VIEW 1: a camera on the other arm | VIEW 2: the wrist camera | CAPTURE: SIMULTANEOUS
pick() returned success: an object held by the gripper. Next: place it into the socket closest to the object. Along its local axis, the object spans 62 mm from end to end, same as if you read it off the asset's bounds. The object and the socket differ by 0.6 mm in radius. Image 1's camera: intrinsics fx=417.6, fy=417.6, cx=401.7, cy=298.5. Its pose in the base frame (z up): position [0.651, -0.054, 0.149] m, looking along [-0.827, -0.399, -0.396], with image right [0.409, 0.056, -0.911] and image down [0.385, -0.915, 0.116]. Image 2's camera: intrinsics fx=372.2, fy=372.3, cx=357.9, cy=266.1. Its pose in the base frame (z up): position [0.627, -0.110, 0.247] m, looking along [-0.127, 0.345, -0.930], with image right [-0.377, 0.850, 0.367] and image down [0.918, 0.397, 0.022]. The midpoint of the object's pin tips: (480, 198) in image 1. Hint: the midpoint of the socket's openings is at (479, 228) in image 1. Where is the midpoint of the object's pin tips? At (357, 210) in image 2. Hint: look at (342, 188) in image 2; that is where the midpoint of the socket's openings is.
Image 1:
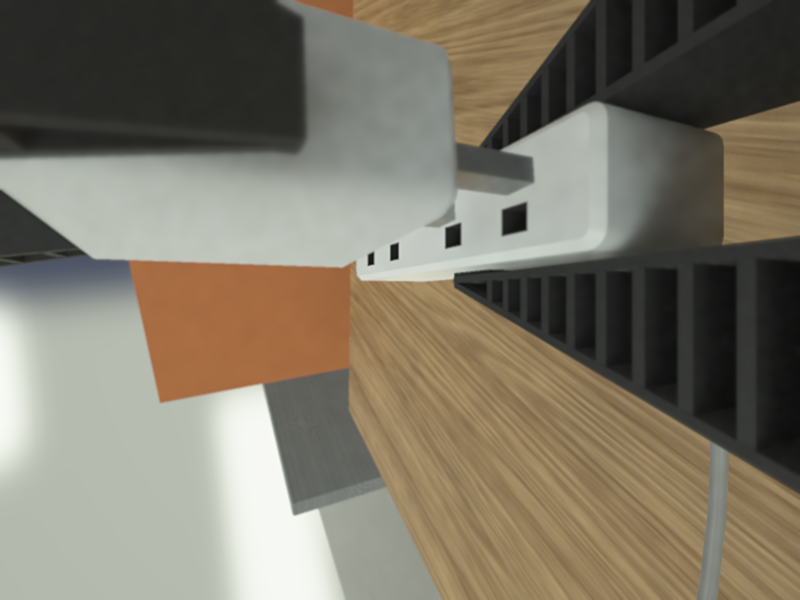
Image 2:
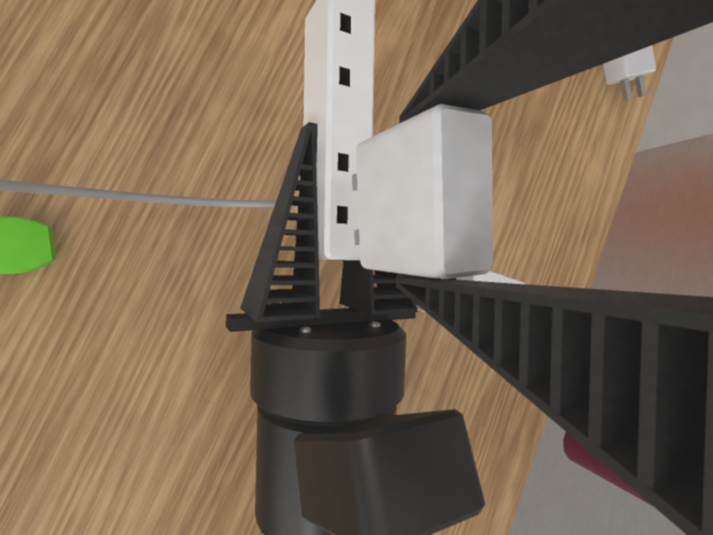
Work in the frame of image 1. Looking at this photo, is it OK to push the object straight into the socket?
Not yet. Tilt the object's tail end 2° away from the camera, pivoting on its tip. Roll it 5° clockwise, as seen from its tail end. Shift the object 5.7 mm down in the image and 8.3 mm away from the camera. Then guide it straight in.

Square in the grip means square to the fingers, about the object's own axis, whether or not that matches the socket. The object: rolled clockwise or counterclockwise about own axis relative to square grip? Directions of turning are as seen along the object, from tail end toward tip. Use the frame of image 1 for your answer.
counterclockwise
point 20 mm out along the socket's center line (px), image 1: (390, 221)
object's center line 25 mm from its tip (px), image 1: (348, 181)
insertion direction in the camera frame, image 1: [0.92, 0.00, 0.40]
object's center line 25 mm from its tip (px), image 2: (390, 205)
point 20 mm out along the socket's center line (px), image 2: (366, 180)
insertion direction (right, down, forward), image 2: [-0.47, -0.03, 0.88]
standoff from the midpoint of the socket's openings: 6.3 mm
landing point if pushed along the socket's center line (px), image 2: (350, 211)
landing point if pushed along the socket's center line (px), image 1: (508, 201)
